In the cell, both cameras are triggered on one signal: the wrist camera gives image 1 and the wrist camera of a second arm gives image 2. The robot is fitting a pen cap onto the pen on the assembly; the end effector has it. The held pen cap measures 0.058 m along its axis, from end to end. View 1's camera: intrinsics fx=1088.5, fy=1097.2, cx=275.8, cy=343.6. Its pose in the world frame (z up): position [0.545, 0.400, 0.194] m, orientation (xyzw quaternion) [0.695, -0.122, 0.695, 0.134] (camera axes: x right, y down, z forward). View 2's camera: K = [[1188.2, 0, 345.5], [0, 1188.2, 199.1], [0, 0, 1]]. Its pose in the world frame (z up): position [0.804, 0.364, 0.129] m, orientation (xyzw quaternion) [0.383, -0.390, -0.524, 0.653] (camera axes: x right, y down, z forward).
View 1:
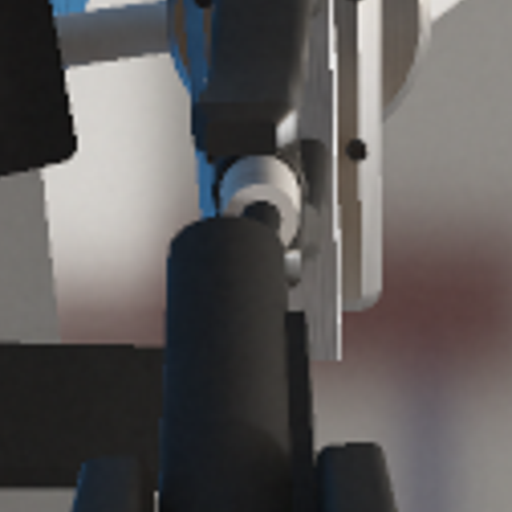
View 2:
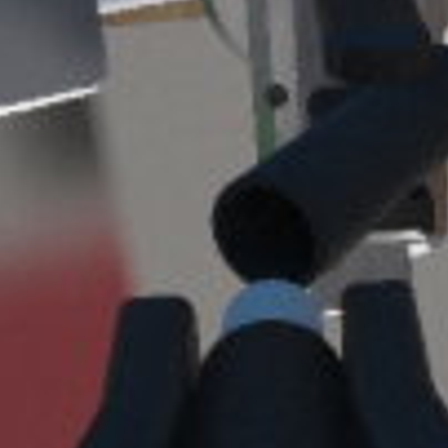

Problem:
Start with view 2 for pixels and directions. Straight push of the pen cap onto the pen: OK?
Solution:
Not yet. Swing the pen cap's tail end 29° left and 4° away from the camera, pivoting on its leading end. Shift the pen cap 0.7 mm right and 4.6 mm away from the camera. Then push it straight on.
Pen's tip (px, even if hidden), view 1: (262, 240)
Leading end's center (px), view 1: (227, 253)
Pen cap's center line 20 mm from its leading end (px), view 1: (227, 384)
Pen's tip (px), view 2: (272, 292)
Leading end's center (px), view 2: (266, 237)
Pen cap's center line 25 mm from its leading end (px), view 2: (358, 162)
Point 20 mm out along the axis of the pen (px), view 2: (272, 224)
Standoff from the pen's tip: 5.0 mm
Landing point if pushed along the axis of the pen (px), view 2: (266, 254)
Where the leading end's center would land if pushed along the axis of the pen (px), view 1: (227, 240)
